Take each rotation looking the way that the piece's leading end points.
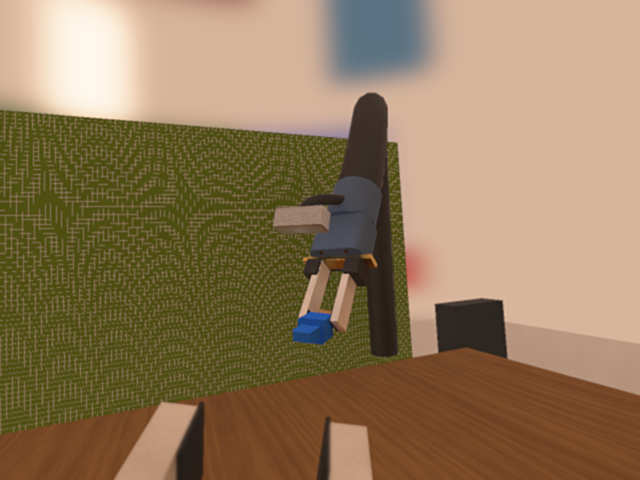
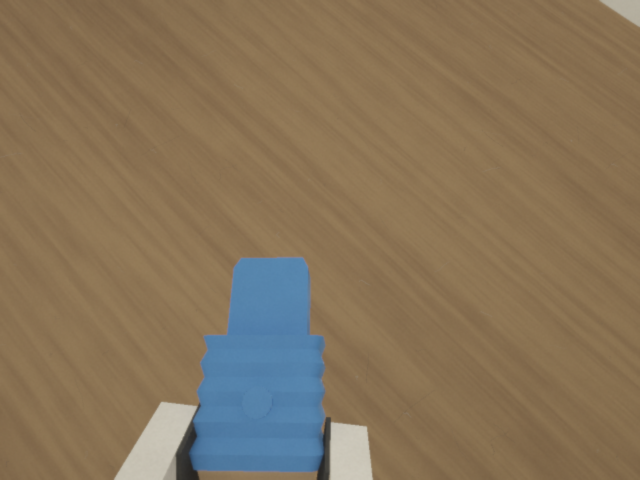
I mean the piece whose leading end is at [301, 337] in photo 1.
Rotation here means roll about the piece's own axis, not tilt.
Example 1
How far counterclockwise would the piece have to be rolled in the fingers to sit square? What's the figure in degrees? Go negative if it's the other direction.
-5
